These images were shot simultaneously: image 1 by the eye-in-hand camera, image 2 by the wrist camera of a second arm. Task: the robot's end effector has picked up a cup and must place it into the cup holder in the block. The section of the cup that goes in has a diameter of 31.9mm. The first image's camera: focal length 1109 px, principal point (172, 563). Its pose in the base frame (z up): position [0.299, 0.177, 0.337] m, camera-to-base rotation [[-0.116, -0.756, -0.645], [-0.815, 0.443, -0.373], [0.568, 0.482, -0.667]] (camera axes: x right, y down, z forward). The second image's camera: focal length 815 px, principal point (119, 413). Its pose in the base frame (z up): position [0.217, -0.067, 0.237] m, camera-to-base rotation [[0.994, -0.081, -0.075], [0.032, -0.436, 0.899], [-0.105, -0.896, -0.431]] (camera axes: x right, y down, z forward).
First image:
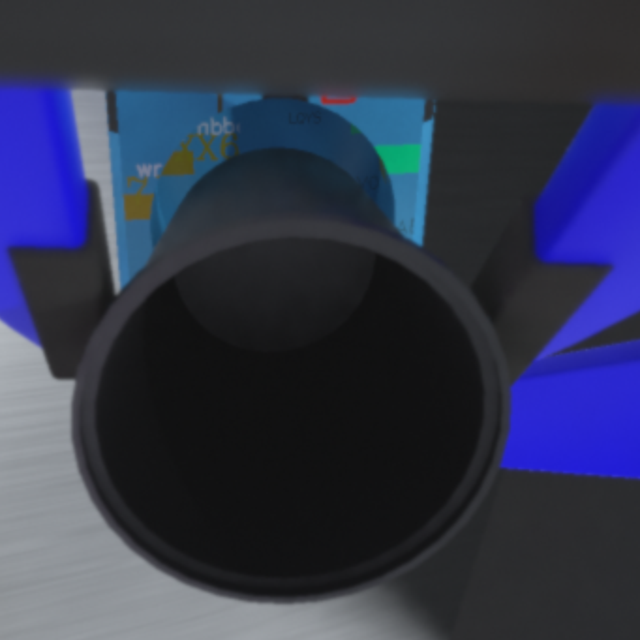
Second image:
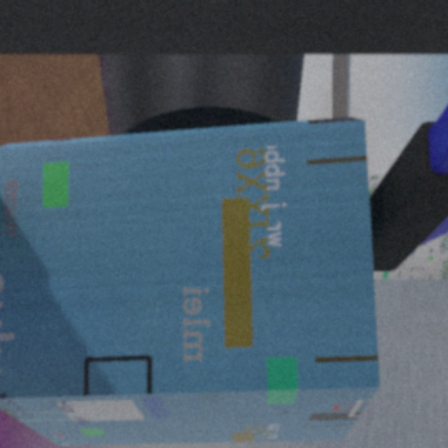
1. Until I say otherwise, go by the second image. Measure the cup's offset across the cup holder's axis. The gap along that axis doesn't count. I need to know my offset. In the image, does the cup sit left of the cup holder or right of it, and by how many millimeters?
Left of it, 2.1 mm

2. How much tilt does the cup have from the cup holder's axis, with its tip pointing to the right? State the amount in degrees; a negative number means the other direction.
0

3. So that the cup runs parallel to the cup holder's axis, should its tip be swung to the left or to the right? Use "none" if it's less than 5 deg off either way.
none

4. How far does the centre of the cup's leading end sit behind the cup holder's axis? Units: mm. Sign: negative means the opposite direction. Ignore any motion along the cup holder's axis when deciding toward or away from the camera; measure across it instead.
0.1
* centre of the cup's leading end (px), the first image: (273, 257)
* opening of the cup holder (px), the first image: (271, 226)
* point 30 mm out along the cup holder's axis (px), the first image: (279, 307)
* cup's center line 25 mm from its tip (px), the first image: (279, 329)
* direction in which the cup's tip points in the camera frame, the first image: [0.04, -0.60, 0.80]
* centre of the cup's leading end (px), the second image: (202, 156)
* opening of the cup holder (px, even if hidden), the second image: (215, 191)
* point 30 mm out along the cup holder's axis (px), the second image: (212, 38)
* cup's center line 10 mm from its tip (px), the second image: (201, 105)
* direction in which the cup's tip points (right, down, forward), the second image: [0.00, 0.98, -0.19]
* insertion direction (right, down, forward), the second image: [0.00, 0.98, -0.18]
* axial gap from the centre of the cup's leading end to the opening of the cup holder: 6.9 mm
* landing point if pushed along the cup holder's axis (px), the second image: (203, 192)
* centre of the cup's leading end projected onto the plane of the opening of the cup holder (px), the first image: (271, 240)

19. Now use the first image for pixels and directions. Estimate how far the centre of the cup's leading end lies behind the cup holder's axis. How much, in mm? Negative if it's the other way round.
2.1

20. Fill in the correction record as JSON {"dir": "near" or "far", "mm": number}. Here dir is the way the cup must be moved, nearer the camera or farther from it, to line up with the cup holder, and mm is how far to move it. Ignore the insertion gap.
{"dir": "near", "mm": 2.1}
